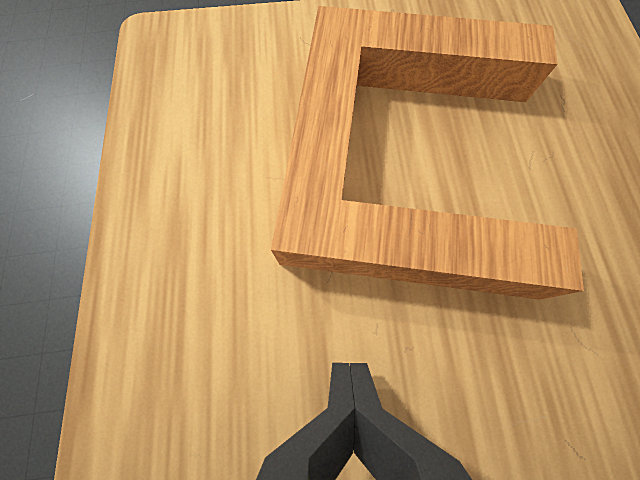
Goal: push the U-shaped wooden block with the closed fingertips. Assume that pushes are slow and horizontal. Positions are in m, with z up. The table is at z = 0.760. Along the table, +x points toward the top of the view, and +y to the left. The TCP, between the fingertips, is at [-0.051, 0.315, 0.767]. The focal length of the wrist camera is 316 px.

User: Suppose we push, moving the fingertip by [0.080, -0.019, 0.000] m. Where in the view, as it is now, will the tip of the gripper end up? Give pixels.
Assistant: [382, 205]

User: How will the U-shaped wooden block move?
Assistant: It slides along with almost no turn.
